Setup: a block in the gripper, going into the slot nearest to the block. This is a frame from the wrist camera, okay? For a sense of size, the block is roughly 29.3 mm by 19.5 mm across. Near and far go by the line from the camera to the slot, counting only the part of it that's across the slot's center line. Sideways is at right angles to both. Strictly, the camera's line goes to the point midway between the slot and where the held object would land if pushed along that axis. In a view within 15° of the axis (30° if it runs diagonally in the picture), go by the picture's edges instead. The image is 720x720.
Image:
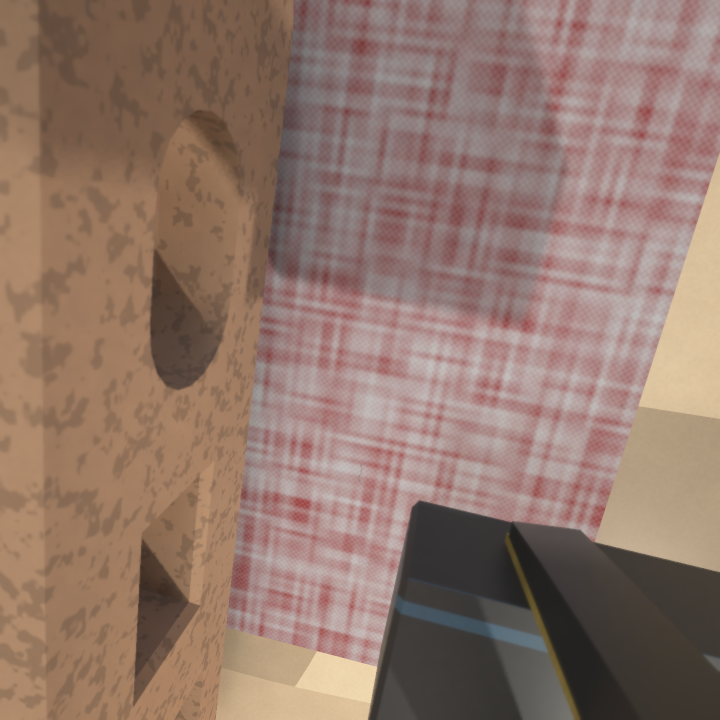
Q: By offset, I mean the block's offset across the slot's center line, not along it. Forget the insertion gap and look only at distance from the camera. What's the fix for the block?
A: Move it away from the camera.
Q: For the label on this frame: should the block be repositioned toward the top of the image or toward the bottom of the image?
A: Bottom
